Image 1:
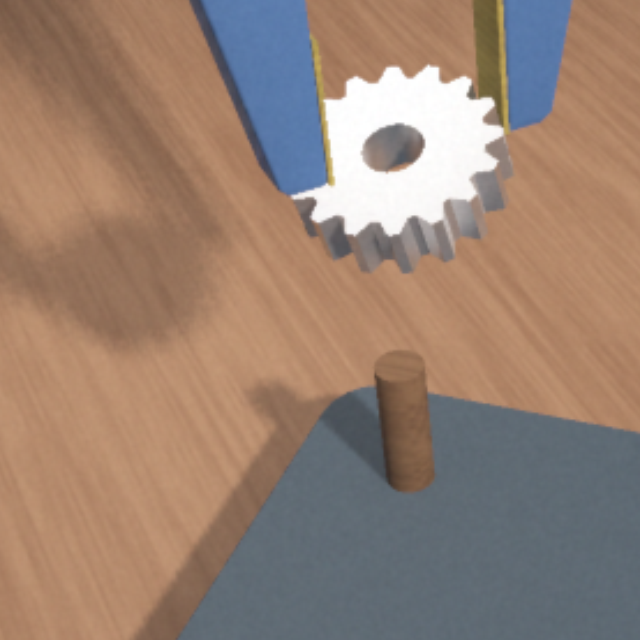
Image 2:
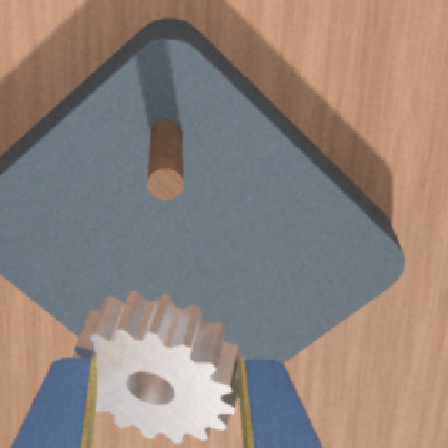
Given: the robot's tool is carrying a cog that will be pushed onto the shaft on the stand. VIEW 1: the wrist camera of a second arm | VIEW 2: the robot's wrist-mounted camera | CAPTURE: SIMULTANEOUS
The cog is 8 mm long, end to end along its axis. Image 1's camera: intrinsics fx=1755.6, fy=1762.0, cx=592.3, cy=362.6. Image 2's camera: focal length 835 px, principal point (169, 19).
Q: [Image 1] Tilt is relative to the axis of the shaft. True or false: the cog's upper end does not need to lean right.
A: false
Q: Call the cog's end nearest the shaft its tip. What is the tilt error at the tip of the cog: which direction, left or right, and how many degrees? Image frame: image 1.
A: Right, 9.5°
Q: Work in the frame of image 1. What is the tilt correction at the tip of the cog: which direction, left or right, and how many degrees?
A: Left, 9.5°
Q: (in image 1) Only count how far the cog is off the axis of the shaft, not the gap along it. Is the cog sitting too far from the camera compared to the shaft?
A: No
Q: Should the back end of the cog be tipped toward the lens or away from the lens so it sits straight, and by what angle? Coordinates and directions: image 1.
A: Away from the lens, 15.3°
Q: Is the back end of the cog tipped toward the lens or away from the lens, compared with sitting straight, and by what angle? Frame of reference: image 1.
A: Toward the lens, 15.3°
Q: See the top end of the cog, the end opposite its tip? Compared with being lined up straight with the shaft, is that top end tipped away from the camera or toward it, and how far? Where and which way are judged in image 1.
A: Toward the camera, 15.3 degrees.
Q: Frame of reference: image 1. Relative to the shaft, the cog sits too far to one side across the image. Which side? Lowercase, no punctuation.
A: right
